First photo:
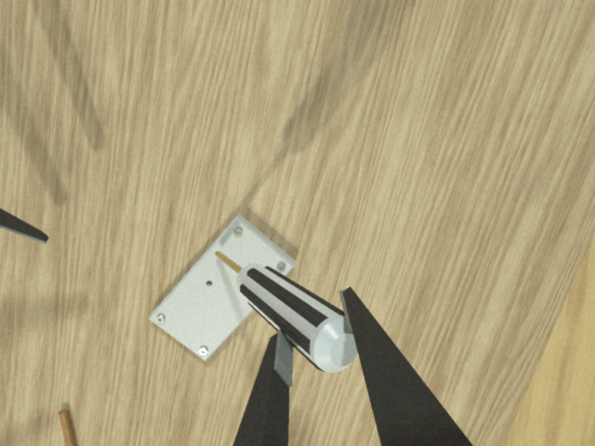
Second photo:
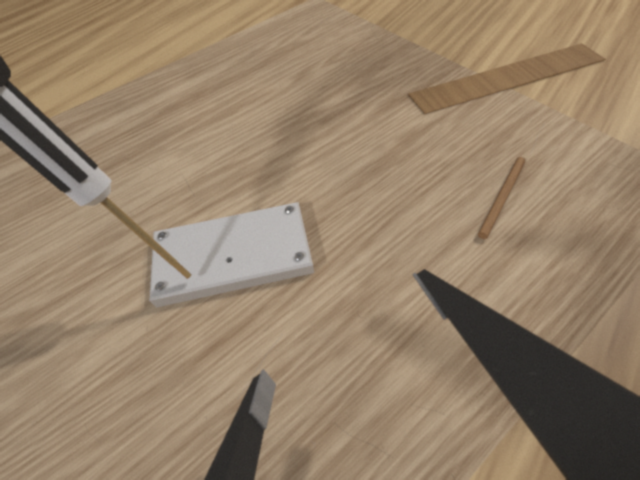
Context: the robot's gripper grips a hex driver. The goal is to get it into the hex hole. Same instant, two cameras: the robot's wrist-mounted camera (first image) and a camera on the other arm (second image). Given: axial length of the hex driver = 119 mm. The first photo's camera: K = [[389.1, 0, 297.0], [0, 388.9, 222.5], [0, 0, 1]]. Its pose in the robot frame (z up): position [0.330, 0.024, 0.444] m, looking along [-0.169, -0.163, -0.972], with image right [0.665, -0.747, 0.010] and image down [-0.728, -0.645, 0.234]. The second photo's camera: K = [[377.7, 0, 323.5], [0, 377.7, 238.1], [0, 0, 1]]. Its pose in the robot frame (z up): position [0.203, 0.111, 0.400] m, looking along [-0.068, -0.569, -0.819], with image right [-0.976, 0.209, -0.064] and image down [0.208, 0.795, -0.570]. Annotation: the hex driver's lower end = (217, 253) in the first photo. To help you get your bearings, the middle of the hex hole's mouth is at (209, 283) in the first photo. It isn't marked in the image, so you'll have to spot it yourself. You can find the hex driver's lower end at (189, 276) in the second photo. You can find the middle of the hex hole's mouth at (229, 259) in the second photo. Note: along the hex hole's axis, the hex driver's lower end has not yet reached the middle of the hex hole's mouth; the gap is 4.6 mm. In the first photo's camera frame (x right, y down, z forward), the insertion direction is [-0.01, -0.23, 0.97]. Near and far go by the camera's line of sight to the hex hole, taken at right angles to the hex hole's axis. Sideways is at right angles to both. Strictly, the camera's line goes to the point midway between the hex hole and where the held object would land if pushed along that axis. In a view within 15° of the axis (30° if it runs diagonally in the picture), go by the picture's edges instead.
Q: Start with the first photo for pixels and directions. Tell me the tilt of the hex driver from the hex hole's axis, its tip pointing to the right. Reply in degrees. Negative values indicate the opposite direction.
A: -20
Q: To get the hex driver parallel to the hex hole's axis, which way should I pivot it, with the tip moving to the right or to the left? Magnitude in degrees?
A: Right, 20 deg
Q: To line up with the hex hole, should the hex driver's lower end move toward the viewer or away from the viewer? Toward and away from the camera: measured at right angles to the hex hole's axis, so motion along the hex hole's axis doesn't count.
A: Away
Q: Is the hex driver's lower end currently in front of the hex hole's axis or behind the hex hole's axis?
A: In front
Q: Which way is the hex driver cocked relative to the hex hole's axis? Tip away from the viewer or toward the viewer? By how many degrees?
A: Away, 18 deg
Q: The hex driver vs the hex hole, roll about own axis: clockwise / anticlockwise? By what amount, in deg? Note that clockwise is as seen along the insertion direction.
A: Hard to tell from this view: somewhere between 9 deg clockwise and 28 deg anticlockwise. I'd look again from closer, or from another side.
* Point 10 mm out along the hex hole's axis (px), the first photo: (205, 290)
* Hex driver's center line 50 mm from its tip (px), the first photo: (250, 278)
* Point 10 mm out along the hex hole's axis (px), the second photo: (223, 248)
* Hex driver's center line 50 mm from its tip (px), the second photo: (102, 199)
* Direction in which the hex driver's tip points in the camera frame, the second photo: [0.46, 0.66, 0.60]
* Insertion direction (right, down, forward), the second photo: [0.06, 0.57, 0.82]
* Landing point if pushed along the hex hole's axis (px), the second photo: (192, 281)
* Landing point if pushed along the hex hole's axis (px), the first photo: (219, 251)
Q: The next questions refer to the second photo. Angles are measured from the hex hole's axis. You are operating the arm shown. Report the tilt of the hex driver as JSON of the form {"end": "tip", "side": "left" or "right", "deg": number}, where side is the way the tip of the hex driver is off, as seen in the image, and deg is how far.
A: {"end": "tip", "side": "right", "deg": 12}
